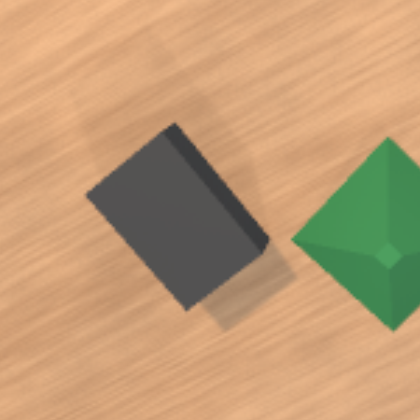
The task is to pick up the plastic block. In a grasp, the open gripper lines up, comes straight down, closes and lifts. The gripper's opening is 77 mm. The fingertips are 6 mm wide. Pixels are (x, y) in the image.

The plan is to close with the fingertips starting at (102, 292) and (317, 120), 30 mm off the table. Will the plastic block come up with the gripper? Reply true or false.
false
